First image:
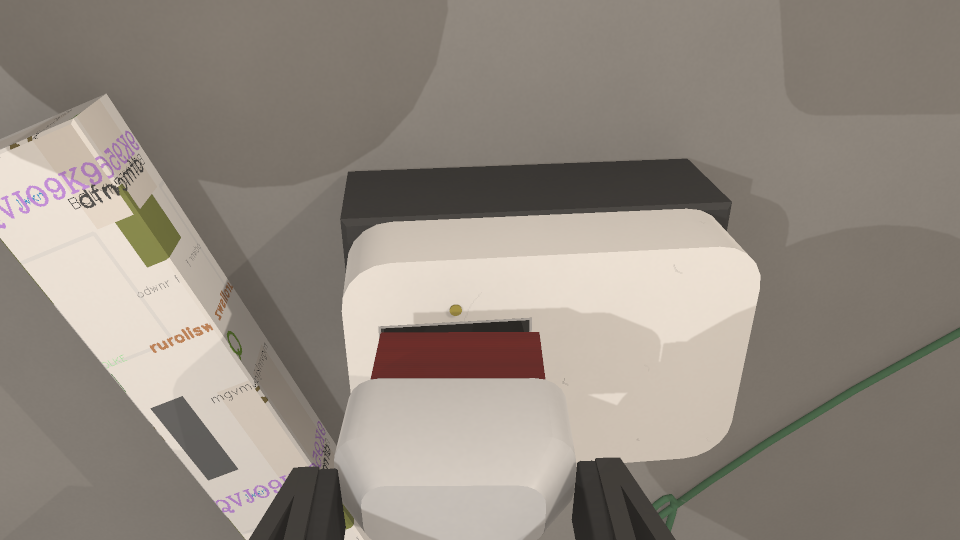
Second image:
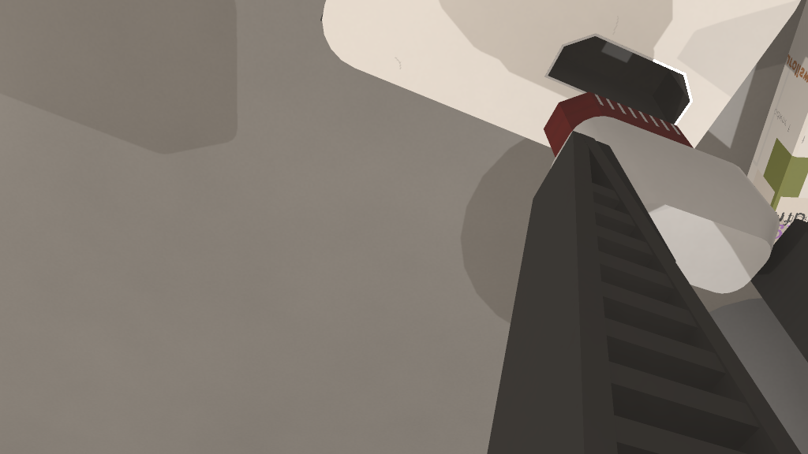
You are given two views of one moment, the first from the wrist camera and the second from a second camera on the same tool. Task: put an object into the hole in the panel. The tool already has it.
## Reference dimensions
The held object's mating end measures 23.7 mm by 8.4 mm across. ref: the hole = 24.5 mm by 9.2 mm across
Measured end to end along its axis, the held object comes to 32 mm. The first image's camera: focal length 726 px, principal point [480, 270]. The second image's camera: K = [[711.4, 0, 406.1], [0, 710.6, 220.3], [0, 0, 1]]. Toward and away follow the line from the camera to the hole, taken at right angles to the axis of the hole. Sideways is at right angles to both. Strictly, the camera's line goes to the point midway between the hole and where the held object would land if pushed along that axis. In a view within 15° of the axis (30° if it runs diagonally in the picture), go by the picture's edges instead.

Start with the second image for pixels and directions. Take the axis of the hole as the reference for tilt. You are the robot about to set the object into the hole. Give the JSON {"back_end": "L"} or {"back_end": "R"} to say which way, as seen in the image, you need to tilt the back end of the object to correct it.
{"back_end": "L"}

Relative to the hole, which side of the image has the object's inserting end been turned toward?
Left

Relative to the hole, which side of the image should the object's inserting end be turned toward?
Right

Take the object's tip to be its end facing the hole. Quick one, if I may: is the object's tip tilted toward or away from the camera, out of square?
Toward

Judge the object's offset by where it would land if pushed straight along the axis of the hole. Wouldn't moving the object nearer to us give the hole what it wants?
Yes

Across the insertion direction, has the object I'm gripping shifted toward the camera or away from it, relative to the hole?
It has shifted away from the camera.

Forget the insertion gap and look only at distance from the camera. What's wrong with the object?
Too far from the camera.

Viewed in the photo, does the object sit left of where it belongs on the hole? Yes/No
Yes

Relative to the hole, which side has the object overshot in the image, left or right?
Left
